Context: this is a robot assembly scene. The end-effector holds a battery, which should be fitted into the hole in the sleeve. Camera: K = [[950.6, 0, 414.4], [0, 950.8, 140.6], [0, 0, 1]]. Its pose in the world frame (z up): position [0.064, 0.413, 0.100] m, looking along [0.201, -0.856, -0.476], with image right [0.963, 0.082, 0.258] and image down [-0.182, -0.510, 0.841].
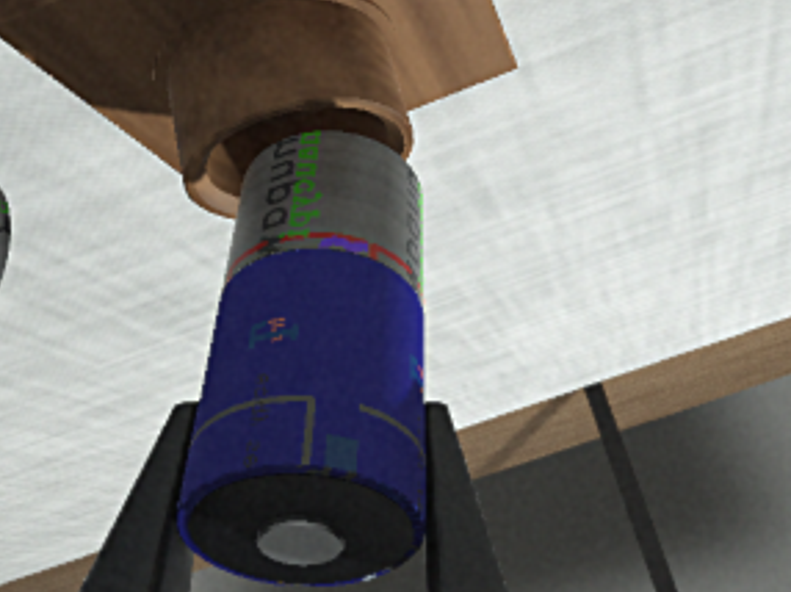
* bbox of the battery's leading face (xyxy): [242, 129, 422, 258]
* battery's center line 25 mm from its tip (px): (319, 339)
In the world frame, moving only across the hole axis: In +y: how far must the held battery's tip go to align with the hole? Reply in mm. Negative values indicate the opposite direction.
-4
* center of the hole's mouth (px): (302, 166)
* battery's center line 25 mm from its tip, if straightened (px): (374, 363)
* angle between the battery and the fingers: 10°
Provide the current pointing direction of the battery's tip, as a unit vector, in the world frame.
[0.27, -0.31, -0.91]
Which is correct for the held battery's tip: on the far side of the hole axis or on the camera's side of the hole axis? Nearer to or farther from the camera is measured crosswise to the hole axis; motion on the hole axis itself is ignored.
camera's side
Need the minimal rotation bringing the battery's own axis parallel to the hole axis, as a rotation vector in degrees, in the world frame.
[19, 16, 0]
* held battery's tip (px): (332, 198)
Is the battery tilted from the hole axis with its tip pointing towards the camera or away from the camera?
away
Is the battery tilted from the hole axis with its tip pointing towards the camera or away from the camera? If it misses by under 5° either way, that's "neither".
away
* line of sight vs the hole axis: 61°
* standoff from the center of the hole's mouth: 8 mm
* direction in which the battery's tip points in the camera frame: [0.00, -0.65, 0.76]
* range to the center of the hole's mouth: 14.5 cm
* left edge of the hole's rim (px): (210, 189)
